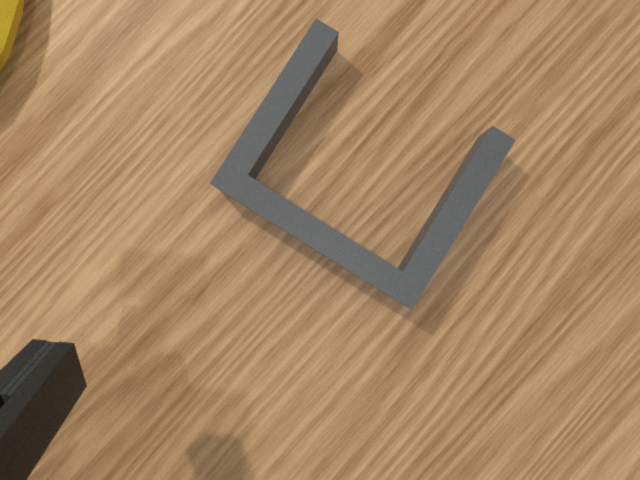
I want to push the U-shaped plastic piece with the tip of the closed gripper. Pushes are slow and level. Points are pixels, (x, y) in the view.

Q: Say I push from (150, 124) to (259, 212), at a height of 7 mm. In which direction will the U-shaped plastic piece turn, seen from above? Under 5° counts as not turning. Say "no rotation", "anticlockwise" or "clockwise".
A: anticlockwise
